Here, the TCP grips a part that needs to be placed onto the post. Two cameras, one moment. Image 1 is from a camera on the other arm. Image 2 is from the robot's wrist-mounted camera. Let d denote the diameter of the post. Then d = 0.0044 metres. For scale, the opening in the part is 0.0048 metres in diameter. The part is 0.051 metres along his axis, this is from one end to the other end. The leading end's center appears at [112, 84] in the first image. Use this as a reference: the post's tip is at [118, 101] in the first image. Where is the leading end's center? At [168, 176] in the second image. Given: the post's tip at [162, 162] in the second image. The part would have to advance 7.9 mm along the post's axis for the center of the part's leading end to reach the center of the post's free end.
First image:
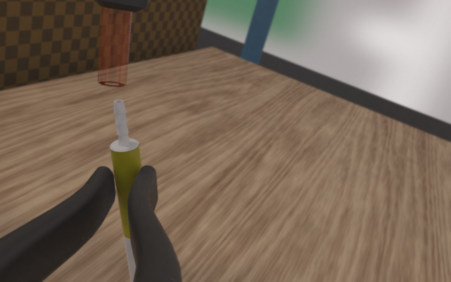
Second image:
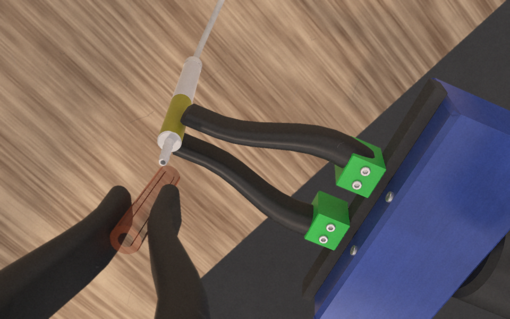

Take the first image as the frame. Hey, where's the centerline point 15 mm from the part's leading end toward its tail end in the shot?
[115, 40]
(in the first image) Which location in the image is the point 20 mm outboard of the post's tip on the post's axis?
[110, 46]
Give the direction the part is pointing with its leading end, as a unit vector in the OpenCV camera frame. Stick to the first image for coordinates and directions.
[-0.15, 0.95, 0.29]
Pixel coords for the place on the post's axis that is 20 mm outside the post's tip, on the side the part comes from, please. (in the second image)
[154, 190]
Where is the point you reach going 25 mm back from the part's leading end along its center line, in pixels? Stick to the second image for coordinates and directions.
[150, 202]
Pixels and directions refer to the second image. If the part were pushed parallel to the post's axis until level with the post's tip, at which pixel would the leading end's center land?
[171, 166]
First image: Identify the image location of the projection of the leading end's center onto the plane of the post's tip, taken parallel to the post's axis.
[115, 105]
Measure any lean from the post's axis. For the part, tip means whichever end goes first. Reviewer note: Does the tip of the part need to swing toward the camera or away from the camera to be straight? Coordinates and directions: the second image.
The tip needs to swing 10° toward the camera.
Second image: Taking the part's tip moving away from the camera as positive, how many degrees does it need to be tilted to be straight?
-10°
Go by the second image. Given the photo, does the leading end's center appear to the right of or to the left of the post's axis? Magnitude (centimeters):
Right, 0.4 cm
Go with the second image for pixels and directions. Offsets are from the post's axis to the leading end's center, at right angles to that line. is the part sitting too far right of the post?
yes
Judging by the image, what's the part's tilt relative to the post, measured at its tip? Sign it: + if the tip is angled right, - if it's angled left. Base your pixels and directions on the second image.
8°
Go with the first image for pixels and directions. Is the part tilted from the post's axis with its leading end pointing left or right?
Left
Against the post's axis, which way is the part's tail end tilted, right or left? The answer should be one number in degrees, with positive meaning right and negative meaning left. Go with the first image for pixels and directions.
11
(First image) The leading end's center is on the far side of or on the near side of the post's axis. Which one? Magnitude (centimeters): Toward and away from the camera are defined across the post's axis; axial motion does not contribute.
Near side, 0.3 cm
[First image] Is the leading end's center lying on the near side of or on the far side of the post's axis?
Near side
